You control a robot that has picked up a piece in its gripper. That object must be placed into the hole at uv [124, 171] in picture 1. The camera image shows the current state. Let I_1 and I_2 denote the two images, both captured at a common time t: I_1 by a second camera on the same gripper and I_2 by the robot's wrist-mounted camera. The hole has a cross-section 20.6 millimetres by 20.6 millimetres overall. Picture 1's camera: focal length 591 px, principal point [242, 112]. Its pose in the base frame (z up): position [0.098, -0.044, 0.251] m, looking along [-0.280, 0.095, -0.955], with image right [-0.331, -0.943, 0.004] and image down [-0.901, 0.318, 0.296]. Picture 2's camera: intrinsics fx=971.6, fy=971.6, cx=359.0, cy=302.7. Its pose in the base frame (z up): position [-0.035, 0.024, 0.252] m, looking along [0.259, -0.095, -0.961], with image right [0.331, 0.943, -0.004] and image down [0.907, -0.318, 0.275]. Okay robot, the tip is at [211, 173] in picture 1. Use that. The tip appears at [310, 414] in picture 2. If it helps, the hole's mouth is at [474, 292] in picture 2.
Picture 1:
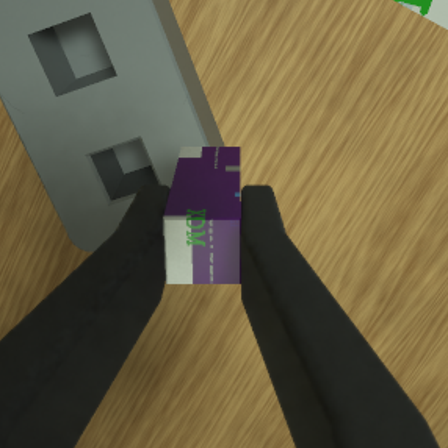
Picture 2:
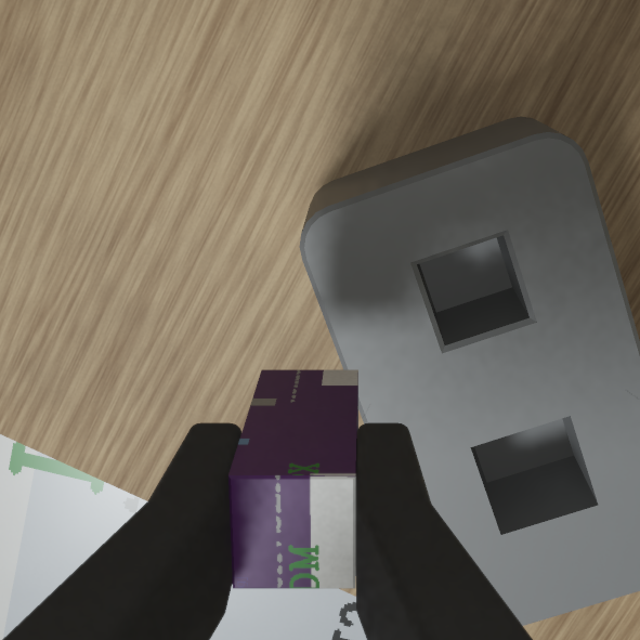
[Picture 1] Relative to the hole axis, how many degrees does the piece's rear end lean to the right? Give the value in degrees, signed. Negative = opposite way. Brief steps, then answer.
Tip at [211, 173]
30 mm back along its center line: [206, 217]
If it were straight, that would be at [206, 216]
The difference has a component of 0.7 px to the right
At about 3.64 px/mm, that's 0.7 / 3.64 = 0.2 mm
Its rear end leans asin(0.2 / 30) = 0° that way
Answer: 0

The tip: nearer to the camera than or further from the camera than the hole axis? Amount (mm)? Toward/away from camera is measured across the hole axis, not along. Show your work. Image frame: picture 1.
Picture 1: tip at [211, 173], hole at [124, 171]
Picture 2: tip at [310, 414], hole at [474, 292]
Let g be the gap along the axis, d the offset away from picture 1's camera, and s the offset to the right in picture 1
s ≈ 29.2 mm
In picture 1 it looks -10.8 mm out along the axis: 0.43 g + 0.89 d - 0.13 s = -10.8
In picture 2 it looks 9.9 mm out along the axis: 0.29 g - 0.72 d - 0.64 s = 9.9
Solving: g = 35.9 mm, d = -25.2 mm
Answer: 25.2 mm nearer

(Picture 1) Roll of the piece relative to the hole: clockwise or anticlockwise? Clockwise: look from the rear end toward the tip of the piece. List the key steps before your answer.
Across its tip, its midline runs from [182, 173] to [240, 173]
Matched to the hole, that would run from [184, 182] to [238, 164]
So it's rolled about 19° clockwise
Answer: clockwise

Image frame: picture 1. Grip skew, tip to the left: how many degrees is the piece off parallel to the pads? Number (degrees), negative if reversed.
0
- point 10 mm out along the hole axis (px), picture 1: [119, 182]
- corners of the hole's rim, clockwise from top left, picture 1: [89, 156], [139, 139], [159, 186], [110, 202]
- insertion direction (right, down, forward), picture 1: [0.00, -0.30, 0.96]
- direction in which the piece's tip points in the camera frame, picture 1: [-0.01, -0.31, 0.95]
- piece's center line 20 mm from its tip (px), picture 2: [304, 456]
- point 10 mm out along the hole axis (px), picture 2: [479, 304]
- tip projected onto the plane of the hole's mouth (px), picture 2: [318, 353]
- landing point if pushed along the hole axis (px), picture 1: [215, 135]
